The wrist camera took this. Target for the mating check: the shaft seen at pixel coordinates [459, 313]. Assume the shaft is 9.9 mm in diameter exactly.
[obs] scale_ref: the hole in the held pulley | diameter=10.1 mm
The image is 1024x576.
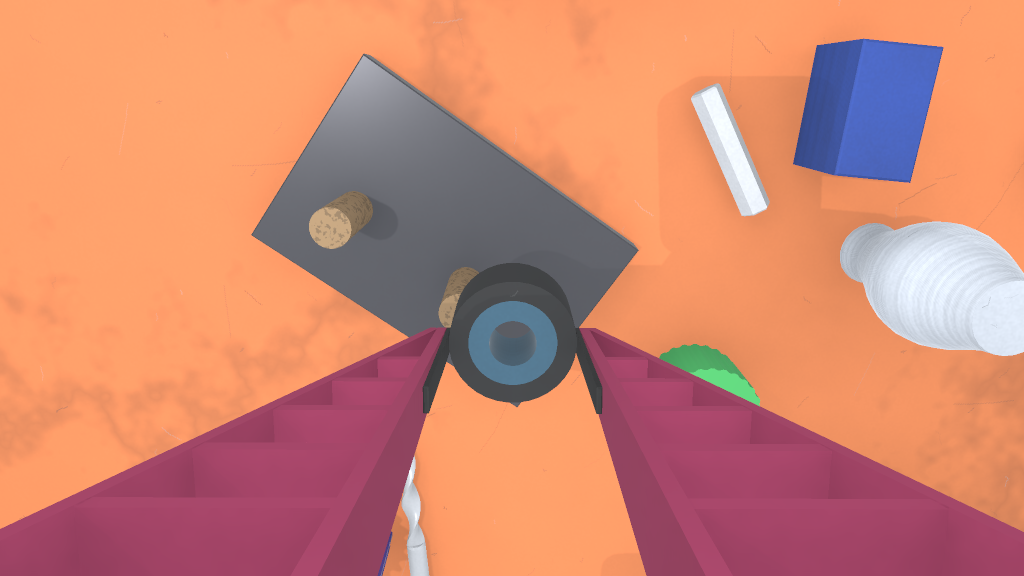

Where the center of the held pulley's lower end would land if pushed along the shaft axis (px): [512, 313]
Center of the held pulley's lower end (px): [512, 318]
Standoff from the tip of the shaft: 3.4 mm
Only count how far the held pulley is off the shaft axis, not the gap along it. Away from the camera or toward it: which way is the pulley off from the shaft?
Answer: toward
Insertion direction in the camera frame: [0.00, -0.27, 0.96]
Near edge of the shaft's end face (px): [461, 294]
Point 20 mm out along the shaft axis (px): [452, 342]
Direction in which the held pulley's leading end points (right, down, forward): [0.00, -0.27, 0.96]
